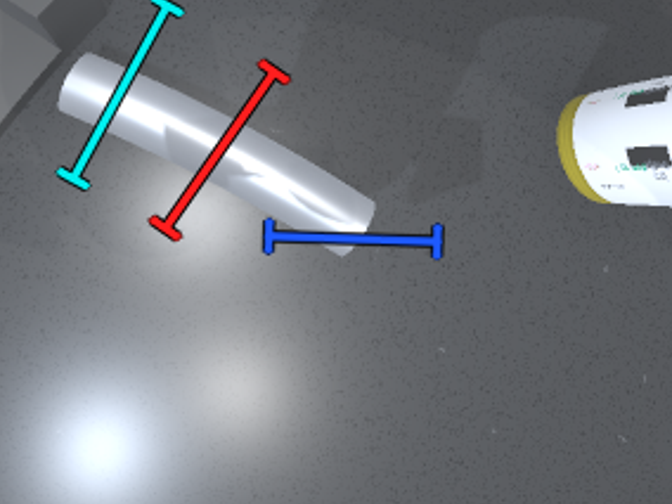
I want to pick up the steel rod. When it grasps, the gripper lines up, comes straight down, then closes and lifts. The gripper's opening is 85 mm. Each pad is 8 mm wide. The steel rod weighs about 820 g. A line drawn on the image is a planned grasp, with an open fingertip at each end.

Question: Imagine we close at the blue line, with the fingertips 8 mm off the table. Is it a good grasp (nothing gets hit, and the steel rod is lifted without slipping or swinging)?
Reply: No.
